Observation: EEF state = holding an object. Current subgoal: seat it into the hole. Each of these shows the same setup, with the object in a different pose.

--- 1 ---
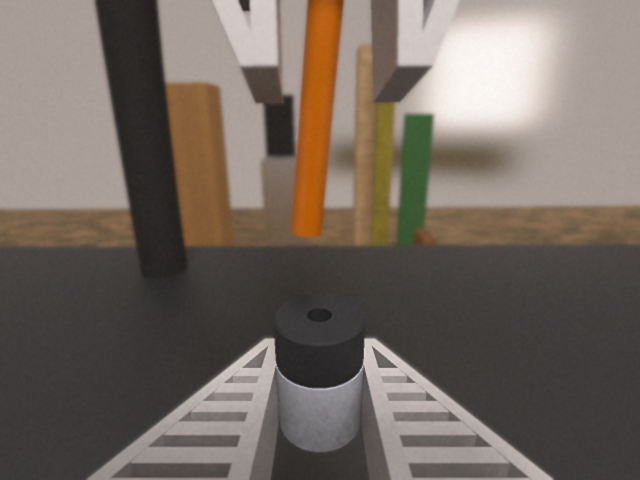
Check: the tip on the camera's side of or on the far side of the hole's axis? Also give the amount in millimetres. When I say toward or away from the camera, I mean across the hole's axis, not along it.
9 mm to the camera's side
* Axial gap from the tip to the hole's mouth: 19 mm

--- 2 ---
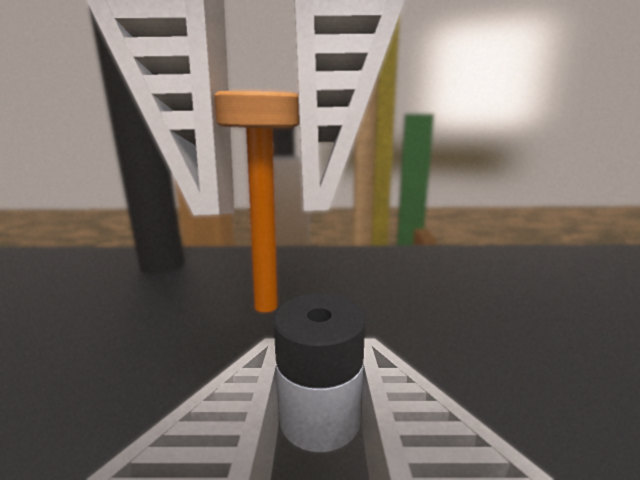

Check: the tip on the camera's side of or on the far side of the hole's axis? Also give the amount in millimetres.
4 mm to the far side
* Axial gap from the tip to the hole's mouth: 0 mm
